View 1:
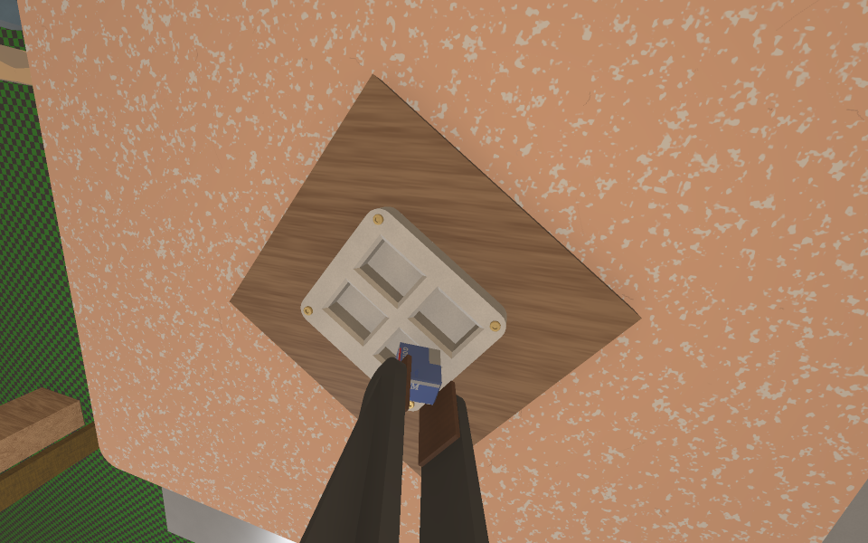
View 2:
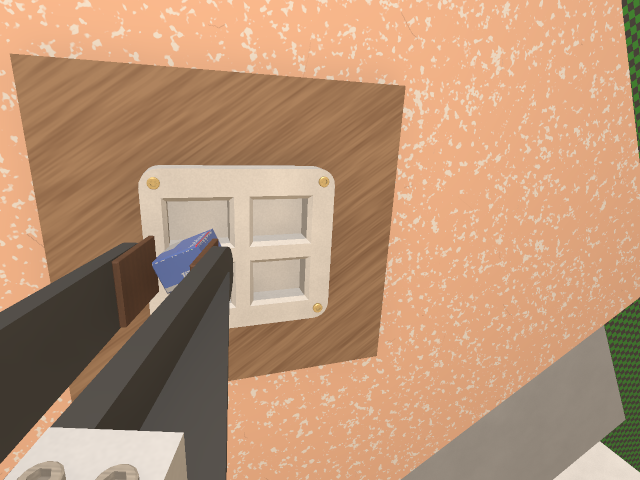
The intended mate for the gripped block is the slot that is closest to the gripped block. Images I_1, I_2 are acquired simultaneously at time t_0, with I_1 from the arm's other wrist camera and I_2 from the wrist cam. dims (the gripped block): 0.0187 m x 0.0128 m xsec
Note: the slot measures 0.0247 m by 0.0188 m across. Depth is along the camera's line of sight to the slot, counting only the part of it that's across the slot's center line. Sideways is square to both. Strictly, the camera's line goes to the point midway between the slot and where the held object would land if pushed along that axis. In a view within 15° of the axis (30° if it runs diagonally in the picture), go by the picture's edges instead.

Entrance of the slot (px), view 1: [407, 361]
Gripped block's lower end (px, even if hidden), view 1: [416, 355]
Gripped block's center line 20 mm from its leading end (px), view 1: [415, 389]
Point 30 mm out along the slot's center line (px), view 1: [384, 398]
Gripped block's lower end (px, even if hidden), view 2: [199, 250]
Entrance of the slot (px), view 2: [199, 224]
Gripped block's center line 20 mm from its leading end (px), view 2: [182, 269]
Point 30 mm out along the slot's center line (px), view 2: [203, 247]
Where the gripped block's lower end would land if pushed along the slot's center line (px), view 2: [198, 246]
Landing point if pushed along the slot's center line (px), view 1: [420, 350]
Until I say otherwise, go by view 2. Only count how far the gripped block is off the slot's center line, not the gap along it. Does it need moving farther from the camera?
No.
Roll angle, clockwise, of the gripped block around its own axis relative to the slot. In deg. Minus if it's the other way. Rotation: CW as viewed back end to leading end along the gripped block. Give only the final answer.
-24
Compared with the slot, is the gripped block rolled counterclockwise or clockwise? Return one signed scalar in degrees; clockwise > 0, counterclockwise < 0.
-24
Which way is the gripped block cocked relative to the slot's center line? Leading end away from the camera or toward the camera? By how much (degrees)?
Away, 1 deg
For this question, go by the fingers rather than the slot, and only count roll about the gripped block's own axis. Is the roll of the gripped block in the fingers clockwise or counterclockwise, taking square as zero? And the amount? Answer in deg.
Counterclockwise, 24 deg
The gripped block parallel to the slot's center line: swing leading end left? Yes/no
Yes
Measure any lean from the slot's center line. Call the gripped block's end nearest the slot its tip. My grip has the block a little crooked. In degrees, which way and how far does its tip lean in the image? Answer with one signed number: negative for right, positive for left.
-19°
